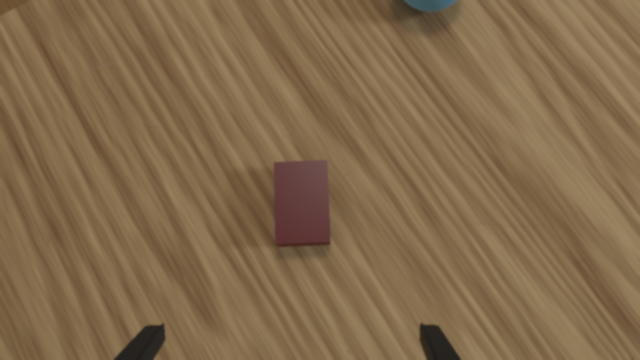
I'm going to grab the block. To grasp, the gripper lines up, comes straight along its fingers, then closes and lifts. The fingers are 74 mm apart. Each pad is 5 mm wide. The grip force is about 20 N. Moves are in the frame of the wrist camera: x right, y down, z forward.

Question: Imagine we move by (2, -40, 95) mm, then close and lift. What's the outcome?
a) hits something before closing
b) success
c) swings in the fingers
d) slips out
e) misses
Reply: b

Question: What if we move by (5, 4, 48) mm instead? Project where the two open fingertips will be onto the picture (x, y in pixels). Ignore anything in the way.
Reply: (218, 301) and (406, 300)
